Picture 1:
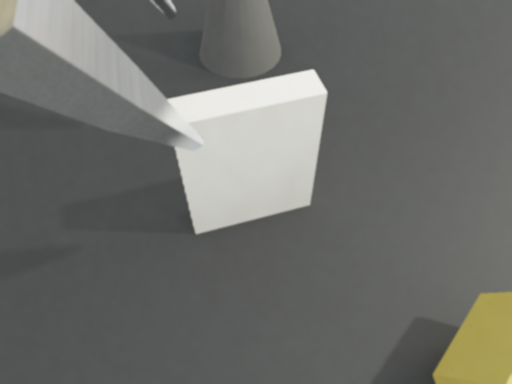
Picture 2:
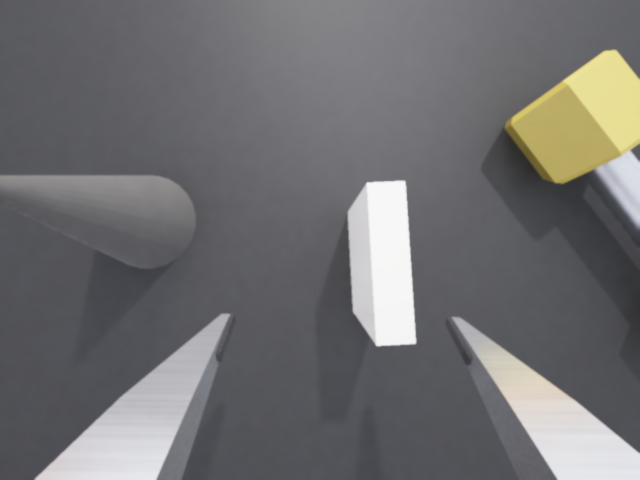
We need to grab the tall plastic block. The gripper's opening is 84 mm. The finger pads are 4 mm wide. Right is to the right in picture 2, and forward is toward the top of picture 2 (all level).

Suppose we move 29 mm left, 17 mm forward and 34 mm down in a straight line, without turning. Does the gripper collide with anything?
Yes.
